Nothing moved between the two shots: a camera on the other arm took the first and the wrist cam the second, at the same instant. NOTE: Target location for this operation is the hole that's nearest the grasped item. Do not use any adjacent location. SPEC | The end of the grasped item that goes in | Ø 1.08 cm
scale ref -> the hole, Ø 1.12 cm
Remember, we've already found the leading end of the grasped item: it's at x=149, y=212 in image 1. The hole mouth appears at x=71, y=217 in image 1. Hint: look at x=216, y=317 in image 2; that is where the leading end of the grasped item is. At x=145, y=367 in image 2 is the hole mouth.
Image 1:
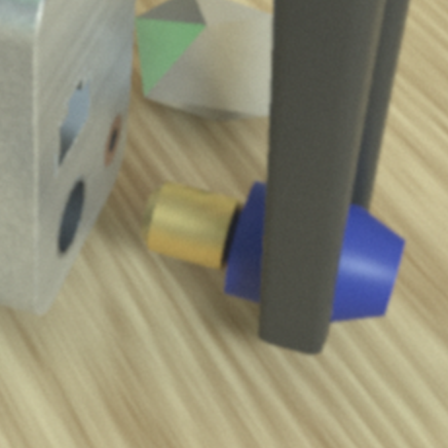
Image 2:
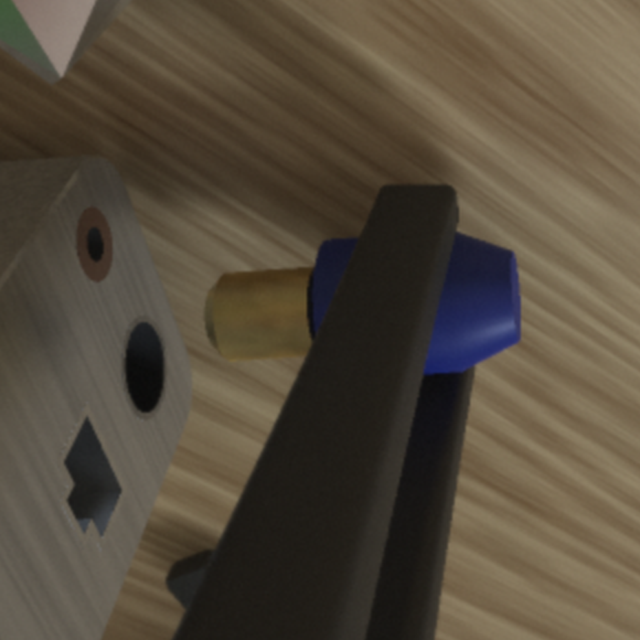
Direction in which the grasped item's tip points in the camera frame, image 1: [-0.93, -0.26, 0.26]
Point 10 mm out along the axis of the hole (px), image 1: x=136, y=234
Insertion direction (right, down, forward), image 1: [-0.93, -0.26, 0.26]
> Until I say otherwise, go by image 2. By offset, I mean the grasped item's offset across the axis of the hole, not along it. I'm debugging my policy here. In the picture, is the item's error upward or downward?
Upward
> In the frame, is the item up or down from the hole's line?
It's up from the line in the frame.
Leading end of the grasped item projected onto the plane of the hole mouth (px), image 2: x=132, y=323
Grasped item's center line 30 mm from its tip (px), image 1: x=351, y=266
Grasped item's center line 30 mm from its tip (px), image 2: x=465, y=300
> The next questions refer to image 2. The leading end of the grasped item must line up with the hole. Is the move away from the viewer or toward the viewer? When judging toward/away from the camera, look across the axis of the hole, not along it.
Away
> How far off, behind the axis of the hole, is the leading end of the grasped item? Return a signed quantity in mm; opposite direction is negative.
-3.0
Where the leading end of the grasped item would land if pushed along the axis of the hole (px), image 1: x=85, y=196
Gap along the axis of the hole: 10.0 mm
